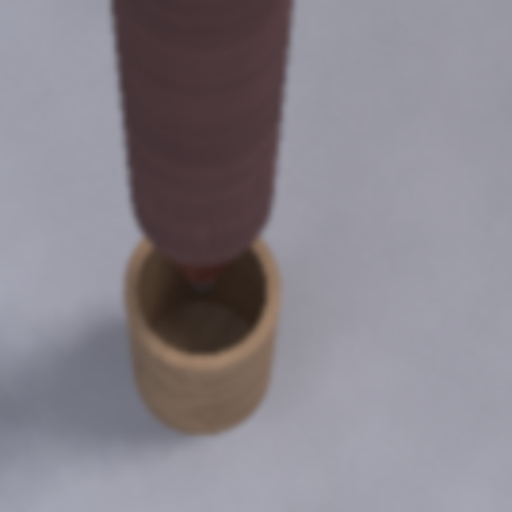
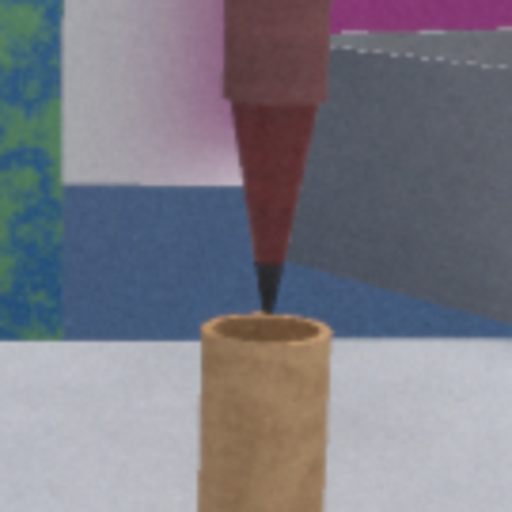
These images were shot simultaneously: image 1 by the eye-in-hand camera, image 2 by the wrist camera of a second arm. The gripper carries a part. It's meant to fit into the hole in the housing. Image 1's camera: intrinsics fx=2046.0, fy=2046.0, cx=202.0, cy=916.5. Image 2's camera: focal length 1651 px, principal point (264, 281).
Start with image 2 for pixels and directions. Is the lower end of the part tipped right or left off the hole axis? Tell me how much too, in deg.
0°
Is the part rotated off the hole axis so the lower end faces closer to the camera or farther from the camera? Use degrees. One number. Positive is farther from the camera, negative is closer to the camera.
0
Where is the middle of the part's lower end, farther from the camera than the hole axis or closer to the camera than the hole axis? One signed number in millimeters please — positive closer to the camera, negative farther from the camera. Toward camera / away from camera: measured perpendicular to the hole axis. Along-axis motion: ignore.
0
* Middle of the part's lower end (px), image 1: (201, 285)
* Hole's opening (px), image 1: (202, 290)
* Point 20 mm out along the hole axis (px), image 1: (202, 244)
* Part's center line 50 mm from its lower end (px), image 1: (202, 153)
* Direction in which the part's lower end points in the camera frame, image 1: [0.00, 0.00, 1.00]
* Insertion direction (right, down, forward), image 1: [0.00, -0.01, 1.00]
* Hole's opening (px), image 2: (266, 329)
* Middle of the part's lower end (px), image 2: (267, 313)
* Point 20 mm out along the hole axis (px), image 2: (270, 214)
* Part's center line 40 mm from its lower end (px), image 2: (275, 80)
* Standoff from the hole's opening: 3 mm
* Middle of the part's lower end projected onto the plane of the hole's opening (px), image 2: (267, 329)
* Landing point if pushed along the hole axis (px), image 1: (201, 291)
